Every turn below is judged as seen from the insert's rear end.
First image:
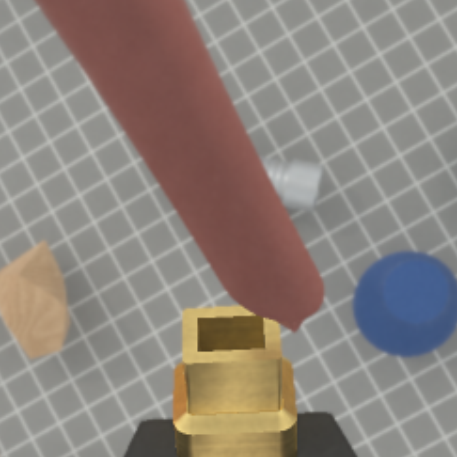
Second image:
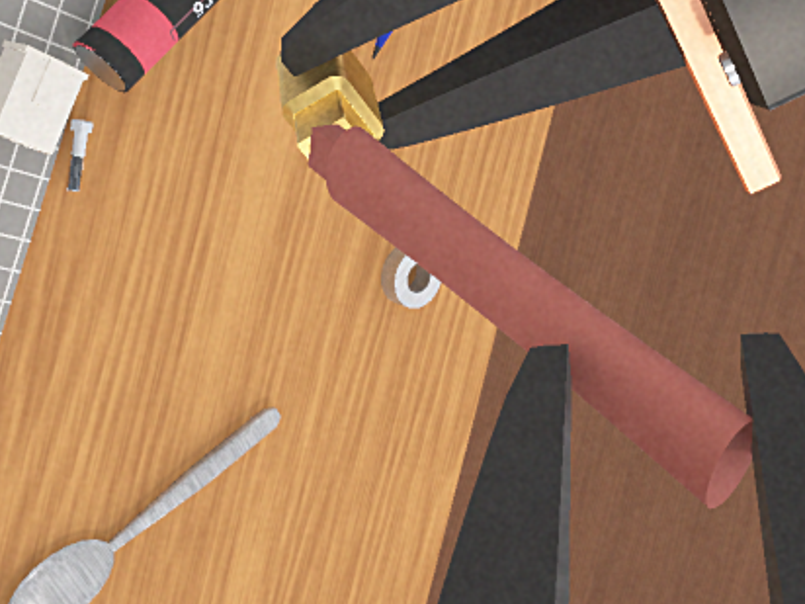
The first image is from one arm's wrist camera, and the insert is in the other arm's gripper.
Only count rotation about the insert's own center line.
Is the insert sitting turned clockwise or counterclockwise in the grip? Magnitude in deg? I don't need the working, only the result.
Clockwise, 24°
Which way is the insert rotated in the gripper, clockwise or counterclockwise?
Clockwise
